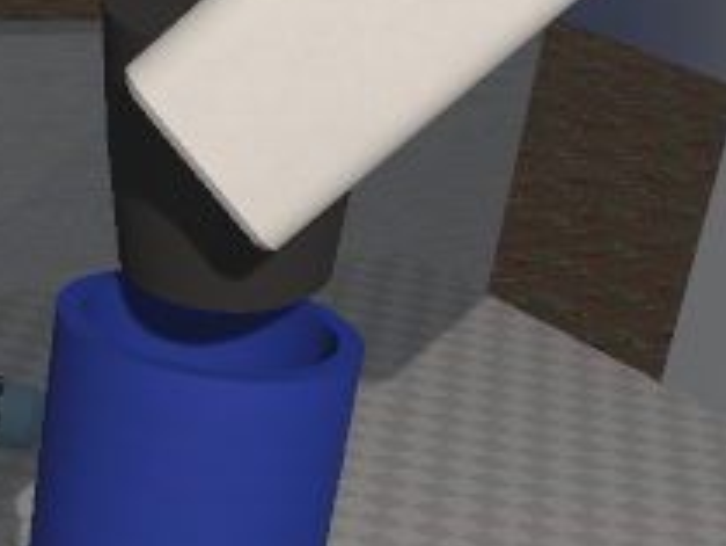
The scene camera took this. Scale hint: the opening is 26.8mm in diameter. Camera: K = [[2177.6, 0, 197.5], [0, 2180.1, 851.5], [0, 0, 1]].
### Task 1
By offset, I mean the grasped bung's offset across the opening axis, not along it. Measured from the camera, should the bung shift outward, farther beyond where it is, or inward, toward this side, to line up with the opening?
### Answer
Inward
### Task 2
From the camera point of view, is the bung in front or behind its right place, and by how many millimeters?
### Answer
Behind, 10 mm
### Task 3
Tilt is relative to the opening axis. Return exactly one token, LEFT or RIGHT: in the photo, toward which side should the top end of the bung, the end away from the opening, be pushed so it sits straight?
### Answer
RIGHT
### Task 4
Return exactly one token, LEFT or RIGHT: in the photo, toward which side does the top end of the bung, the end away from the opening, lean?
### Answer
LEFT
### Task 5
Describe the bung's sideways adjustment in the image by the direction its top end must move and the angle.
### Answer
Right, 5°
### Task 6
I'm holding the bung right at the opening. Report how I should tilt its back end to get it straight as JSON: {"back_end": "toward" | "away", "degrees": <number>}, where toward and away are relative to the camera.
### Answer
{"back_end": "away", "degrees": 10}
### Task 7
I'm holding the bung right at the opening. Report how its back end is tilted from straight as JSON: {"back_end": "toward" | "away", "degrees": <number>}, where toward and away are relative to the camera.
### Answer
{"back_end": "toward", "degrees": 10}
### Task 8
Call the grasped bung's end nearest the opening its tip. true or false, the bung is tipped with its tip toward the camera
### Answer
false
